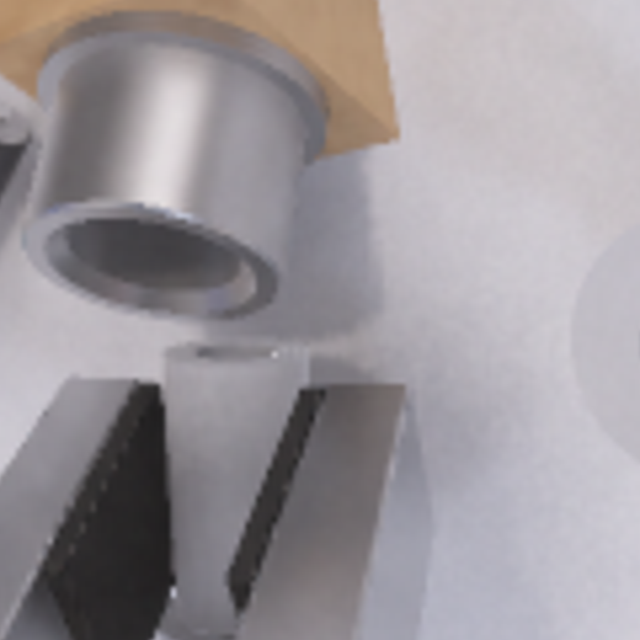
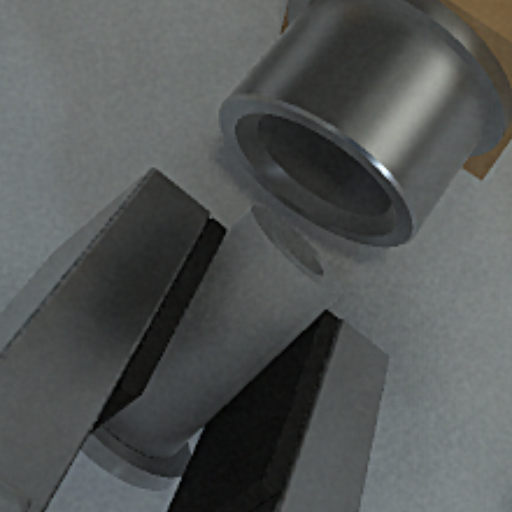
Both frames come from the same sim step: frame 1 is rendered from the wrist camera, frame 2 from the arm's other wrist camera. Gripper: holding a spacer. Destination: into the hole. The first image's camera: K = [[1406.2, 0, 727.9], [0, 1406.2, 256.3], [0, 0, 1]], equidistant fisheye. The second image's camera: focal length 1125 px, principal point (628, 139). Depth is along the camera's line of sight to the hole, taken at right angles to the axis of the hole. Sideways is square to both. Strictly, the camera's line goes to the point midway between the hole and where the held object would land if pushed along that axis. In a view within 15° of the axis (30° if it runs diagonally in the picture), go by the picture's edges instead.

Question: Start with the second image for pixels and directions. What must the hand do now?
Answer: Swing the spacer's tail end 9.8° right and 31.3° closer to the camera, pivoting on its leading end. Move the spacer 0.3 cm left and 1.1 cm closer to the camera. Then slide it straight in.
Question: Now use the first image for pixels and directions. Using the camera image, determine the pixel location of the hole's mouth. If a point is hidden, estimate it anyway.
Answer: (149, 269)
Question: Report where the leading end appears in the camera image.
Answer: (235, 351)
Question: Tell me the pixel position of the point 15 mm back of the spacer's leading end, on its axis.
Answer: (242, 504)
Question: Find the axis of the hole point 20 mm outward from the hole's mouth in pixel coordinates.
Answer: (114, 481)
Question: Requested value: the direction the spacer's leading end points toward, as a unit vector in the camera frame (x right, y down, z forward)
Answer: [0.03, -0.99, -0.12]
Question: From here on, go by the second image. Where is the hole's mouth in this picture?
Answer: (315, 177)
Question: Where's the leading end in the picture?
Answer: (298, 249)
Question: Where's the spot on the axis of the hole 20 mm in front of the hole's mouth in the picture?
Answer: (200, 329)
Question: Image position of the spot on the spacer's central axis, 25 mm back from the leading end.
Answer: (135, 404)
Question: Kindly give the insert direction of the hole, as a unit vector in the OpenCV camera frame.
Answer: [0.42, -0.73, 0.54]
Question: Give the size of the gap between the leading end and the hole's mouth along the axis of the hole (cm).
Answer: 0.4 cm
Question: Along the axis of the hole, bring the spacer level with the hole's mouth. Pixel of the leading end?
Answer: (317, 223)
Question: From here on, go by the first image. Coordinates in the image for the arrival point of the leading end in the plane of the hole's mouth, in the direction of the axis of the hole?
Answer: (241, 312)
